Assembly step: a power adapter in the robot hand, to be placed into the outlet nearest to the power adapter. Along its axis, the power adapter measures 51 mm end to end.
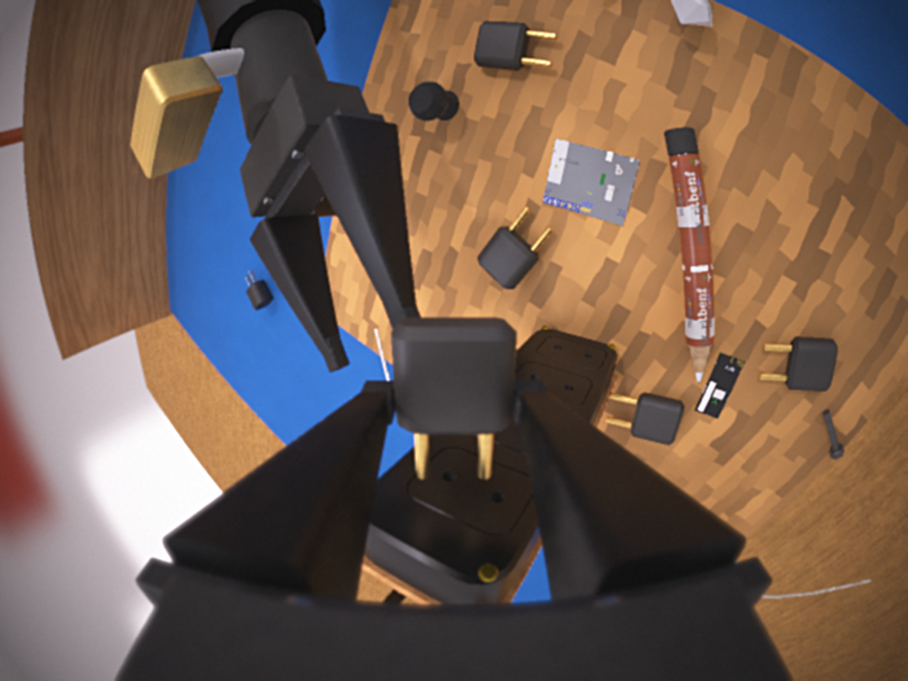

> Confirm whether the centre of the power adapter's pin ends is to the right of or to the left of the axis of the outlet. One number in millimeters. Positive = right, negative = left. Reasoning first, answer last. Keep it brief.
Tip at (453, 476), outlet at (472, 487)
Gap along the axis ≈ 11.0 mm
Pushed straight in, it lands at (452, 498)
Its miss has a component of 19.3 px left
Scale that way ≈ 2.96 px/mm
Offset = 19.3 / 2.96 = 6.5 mm
Final answer: -6.5
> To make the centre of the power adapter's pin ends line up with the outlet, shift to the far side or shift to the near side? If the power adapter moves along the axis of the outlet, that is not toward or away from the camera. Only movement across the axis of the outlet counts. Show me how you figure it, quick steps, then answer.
Tip at (453, 476), outlet at (472, 487)
Gap along the axis ≈ 11.0 mm
Pushed straight in, it lands at (452, 498)
Its miss has a component of 13.6 px to the near side
Scale that way ≈ 2.12 px/mm
Offset = 13.6 / 2.12 = 6.4 mm
Final answer: far side
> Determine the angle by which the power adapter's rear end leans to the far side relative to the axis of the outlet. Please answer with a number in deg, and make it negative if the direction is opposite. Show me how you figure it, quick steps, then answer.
If it were straight, the power adapter would be seen about 45° from end-on
It's seen about 50° from end-on
Its rear end leans 50 - 45 = 5° to the far side, so its tip points to the near side
Final answer: 5
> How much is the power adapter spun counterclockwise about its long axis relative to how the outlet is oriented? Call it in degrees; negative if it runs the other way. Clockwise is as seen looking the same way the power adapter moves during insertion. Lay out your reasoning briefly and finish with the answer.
Across its tip, its midline runs from (417, 475) to (490, 475)
Matched to the outlet, that would run from (423, 464) to (486, 487)
So it's rolled about 31° counterclockwise
Final answer: 31
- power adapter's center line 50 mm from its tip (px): (453, 323)
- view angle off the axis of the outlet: 44 degrees
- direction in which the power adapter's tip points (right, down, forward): [0.00, 0.94, 0.34]
